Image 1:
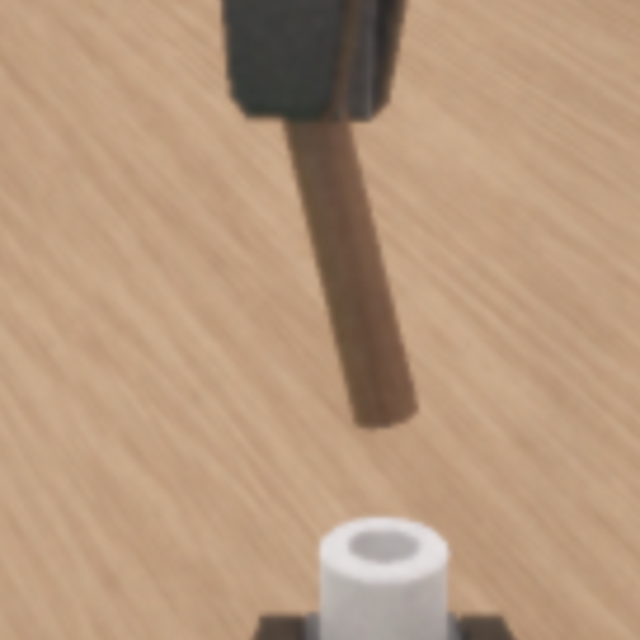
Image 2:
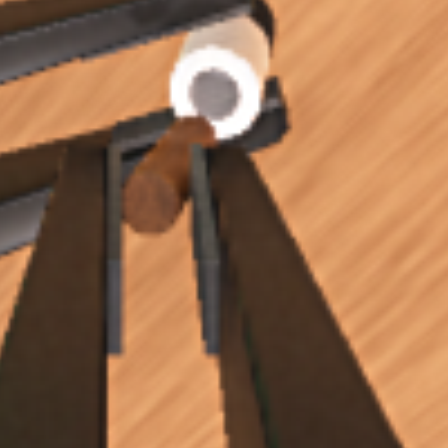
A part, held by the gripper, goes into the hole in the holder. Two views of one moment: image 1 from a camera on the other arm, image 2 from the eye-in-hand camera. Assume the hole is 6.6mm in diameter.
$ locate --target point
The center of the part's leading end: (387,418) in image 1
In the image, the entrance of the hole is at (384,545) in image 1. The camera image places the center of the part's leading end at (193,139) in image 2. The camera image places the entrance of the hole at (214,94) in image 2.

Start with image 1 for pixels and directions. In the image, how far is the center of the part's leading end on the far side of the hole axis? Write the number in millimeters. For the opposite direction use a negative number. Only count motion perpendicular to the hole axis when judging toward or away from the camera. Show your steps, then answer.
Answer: Image 1: tip at (387,418), hole at (384,545)
Image 2: tip at (193,139), hole at (214,94)
Let g be the gap along the axis, d the offset away from image 1's camera, and s the offset to the right in image 1
s ≈ 0.2 mm
In image 1 it looks 10.5 mm out along the axis: 0.89 g + 0.45 d = 10.5
In image 2 it looks -0.9 mm across the axis (right is positive): 0.85 d + 0.53 s = -0.9
Solving: g = 12.4 mm, d = -1.2 mm
=> -1.2
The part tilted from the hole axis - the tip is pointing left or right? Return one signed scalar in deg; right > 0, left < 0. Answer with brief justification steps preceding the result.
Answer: Tip at (387,418)
20 mm back along its center line: (333,196)
If it were straight, that would be at (388,194)
The difference has a component of 55.4 px left
At about 11.51 px/mm, that's 55.4 / 11.51 = 4.8 mm
Its rear end leans asin(4.8 / 20) = 14° that way, so its tip points right
=> 14
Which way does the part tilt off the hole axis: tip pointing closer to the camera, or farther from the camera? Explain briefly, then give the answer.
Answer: If it were straight, the part would be seen about 68° from end-on
It's seen about 73° from end-on
Its rear end leans 73 - 68 = 5° farther from the camera, so its tip points closer to the camera
=> Closer
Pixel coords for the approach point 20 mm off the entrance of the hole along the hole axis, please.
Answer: (385,327)
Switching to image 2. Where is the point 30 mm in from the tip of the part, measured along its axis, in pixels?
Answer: (158,190)
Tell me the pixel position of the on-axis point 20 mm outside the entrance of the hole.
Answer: (193,165)
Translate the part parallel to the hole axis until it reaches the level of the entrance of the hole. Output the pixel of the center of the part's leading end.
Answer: (206,97)
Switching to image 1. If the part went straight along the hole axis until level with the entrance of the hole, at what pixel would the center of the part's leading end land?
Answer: (386,552)
